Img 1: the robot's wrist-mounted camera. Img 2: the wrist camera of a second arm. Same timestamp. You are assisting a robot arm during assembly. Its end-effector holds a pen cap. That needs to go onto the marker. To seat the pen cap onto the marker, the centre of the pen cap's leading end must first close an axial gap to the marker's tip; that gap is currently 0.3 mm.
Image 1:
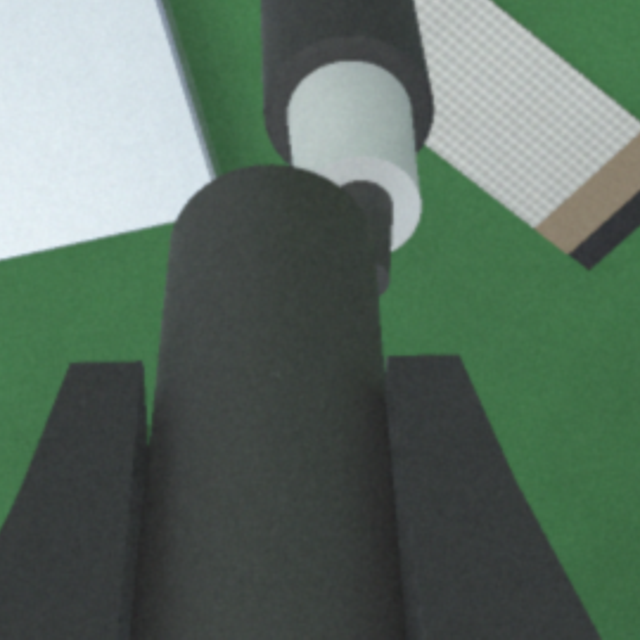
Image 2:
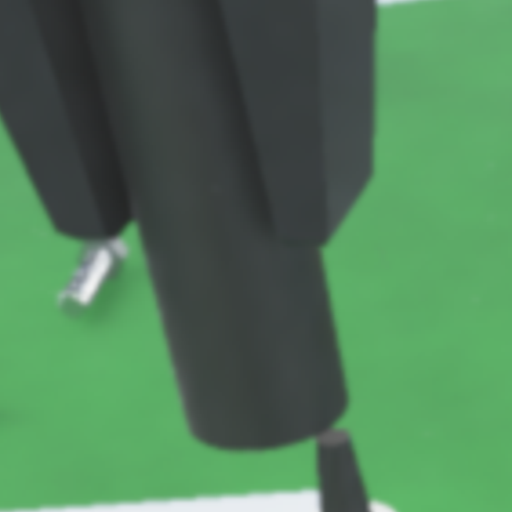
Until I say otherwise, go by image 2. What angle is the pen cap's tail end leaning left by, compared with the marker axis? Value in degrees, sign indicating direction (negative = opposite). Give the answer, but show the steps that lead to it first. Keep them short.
Leading end at [269, 413]
30 mm back along its center line: [201, 103]
If it were straight, that would be at [208, 103]
The difference has a component of 7.7 px left
At about 11.8 px/mm, that's 7.7 / 11.8 = 0.7 mm
Its tail end leans asin(0.7 / 30) = 1° that way, so its leading end points right
So: 1
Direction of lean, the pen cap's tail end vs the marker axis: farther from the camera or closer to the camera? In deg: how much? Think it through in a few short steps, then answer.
If it were straight, the pen cap would be seen about 63° from end-on
It's seen about 63° from end-on
Its tail end leans 63 - 63 = 0°
So: 0°
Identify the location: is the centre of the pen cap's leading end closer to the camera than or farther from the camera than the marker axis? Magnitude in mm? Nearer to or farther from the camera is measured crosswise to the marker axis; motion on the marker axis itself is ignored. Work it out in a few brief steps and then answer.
Image 2: leading end at [269, 413], marker at [332, 436]
Image 1: leading end at [272, 250], marker at [368, 281]
Let g be the gap along the axis, d the offset away from image 2's camera, and s the offset to the right in image 2
s ≈ -5.5 mm
In image 2 it looks 3.0 mm out along the axis: 0.88 g + 0.47 d + 0.01 s = 3.0
In image 1 it looks -3.1 mm out along the axis: 0.58 g - 0.78 d - 0.25 s = -3.1
Solving: g = 0.3 mm, d = 6.0 mm
So: Farther, 6.0 mm
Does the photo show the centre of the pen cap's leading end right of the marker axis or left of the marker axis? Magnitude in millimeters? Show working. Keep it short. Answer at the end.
Leading end at [269, 413], marker at [332, 436]
Gap along the axis ≈ 0.3 mm
Pushed straight on, it lands at [269, 416]
Its miss has a component of 58.3 px left
Scale that way ≈ 10.57 px/mm
Offset = 58.3 / 10.57 = 5.5 mm
So: Left, 5.5 mm
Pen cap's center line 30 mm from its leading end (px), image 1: [268, 526]
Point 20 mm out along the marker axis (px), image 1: [387, 453]
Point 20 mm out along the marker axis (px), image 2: [298, 234]
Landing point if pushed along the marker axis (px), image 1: [271, 247]
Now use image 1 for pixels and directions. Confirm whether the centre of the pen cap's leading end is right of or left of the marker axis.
Left
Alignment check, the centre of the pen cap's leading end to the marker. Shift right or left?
Right
